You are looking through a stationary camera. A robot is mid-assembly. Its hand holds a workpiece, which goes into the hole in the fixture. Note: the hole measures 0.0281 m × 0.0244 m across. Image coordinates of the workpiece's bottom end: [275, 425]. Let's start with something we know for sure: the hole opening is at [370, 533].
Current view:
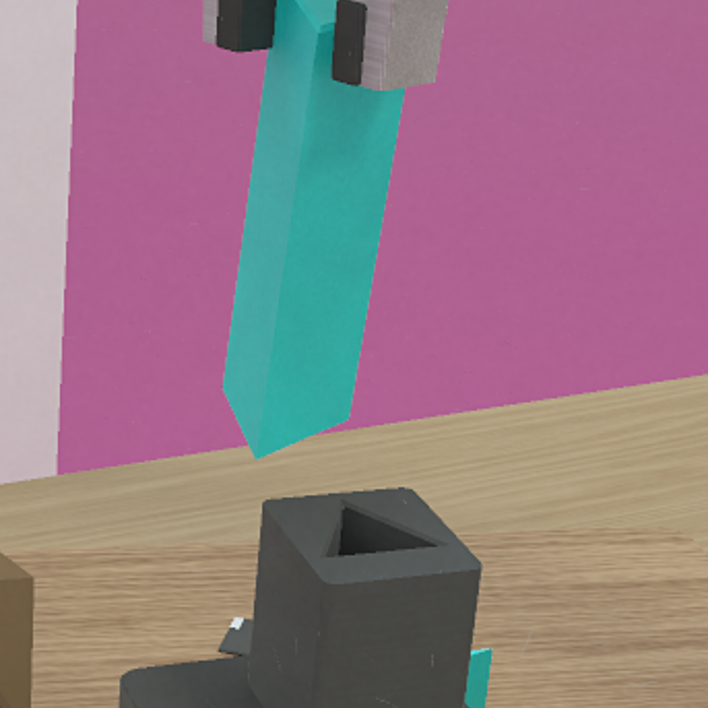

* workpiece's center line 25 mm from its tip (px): [291, 319]
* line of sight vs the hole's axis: 64.0°
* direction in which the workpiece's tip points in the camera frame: [-0.17, 0.84, 0.51]
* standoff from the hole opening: 3.61 cm
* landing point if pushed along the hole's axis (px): [261, 583]
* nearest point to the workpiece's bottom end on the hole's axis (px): [386, 383]
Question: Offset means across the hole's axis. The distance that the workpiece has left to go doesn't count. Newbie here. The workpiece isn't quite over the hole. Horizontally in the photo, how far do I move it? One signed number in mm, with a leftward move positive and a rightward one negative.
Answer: -22.3 mm
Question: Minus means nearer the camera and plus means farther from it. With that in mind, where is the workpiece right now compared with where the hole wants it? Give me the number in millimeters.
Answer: -28.5 mm
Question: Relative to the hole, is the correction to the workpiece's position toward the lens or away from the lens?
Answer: Away from the lens
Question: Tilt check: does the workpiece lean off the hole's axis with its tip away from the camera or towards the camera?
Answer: away
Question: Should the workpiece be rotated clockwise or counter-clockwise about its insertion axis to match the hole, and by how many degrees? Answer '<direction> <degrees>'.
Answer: clockwise 26.0
